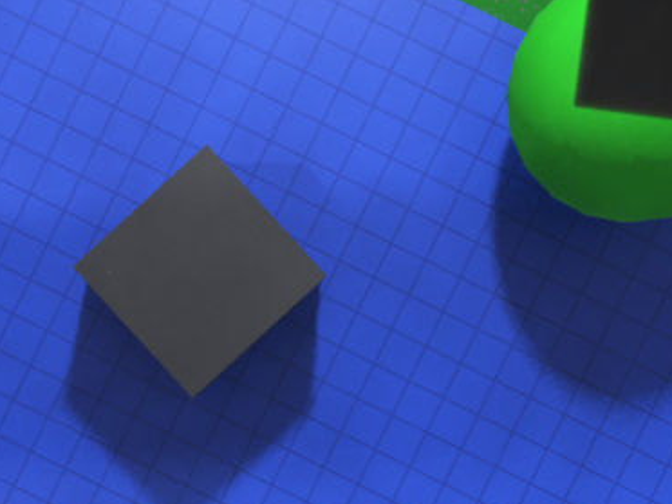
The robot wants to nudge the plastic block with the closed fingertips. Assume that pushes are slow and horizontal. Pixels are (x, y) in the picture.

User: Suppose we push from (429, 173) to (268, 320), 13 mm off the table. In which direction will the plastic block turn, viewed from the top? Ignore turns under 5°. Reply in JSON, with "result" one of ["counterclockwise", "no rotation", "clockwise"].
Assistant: {"result": "clockwise"}
